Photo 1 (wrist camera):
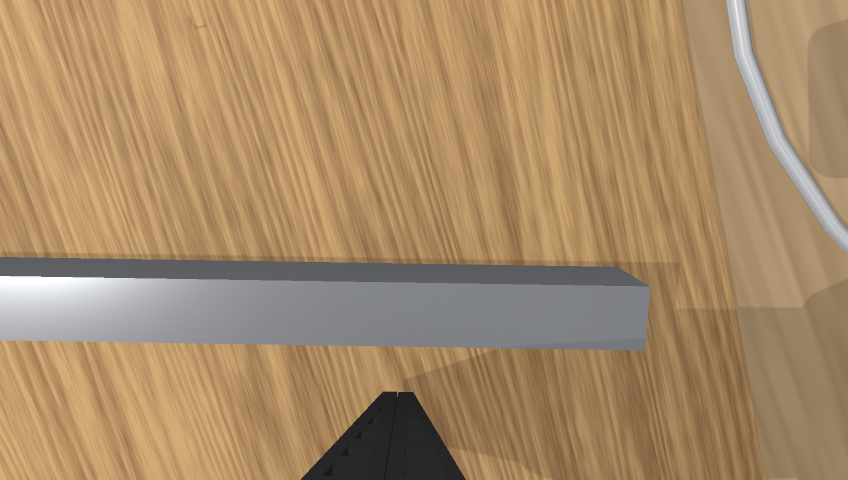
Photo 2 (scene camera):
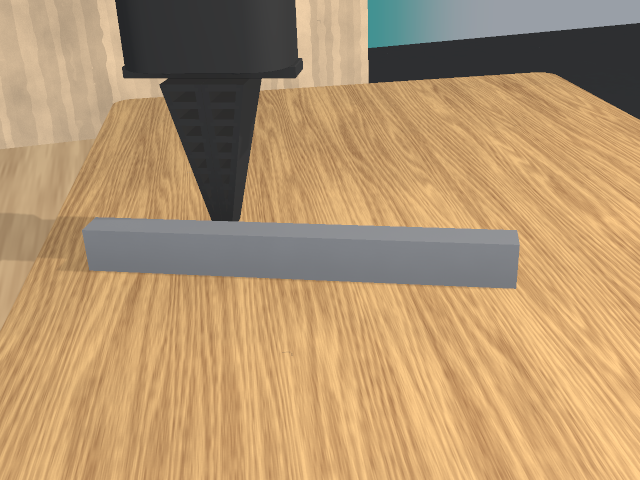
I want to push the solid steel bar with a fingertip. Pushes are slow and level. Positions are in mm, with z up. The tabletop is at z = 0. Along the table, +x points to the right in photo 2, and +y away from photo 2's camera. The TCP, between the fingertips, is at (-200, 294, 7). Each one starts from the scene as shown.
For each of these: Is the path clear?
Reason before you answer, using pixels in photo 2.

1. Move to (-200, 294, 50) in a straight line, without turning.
Path of the gripper's tip: (228, 225) to (220, 149)
Height above the table: 7 mm to 50 mm
Nothing is in the way.
Answer: Yes

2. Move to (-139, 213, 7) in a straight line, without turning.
Path of the gripper's tip: (228, 225) to (344, 294)
Height above the table: 7 mm to 7 mm
After 24 mm, a finger hits the solid steel bar at (255, 222).
Answer: No

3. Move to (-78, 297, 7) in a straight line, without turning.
Path of the gripper's tip: (228, 225) to (453, 215)
Height above the table: 7 mm to 7 mm
Nothing is in the way.
Answer: Yes

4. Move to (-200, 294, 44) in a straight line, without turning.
Path of the gripper's tip: (228, 225) to (222, 161)
Height above the table: 7 mm to 44 mm
Nothing is in the way.
Answer: Yes
